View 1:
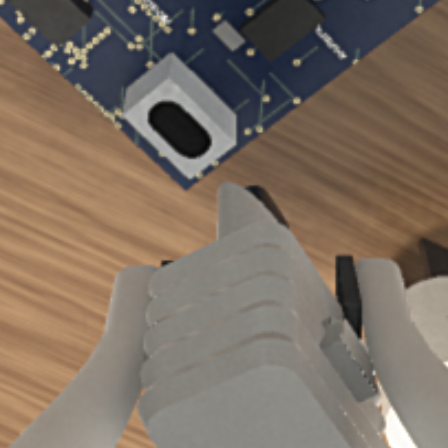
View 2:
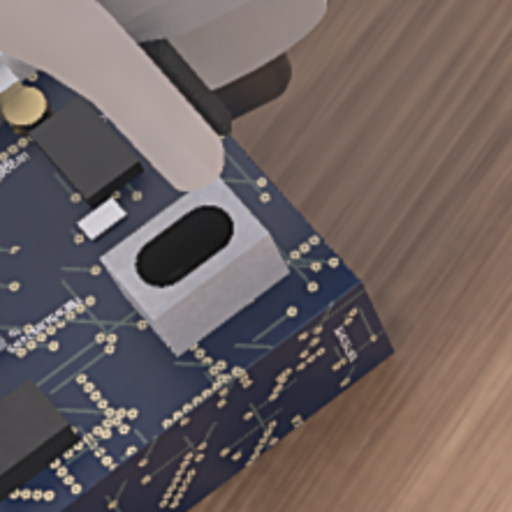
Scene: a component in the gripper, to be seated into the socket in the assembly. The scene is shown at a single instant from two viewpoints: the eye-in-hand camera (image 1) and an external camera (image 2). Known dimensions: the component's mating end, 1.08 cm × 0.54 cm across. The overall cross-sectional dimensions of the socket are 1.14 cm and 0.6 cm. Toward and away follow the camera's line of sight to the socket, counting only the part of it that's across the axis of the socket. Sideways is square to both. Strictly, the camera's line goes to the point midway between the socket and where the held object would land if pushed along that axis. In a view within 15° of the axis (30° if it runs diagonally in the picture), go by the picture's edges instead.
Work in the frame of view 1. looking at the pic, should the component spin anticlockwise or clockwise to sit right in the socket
anticlockwise
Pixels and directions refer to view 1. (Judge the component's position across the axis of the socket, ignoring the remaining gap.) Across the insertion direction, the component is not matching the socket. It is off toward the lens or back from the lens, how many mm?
Back from the lens, 7.6 mm.
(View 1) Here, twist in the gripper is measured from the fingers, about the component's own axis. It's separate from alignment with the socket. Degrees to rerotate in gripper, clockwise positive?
+28°
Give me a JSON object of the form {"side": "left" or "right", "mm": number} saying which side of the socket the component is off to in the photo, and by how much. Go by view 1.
{"side": "right", "mm": 12.3}
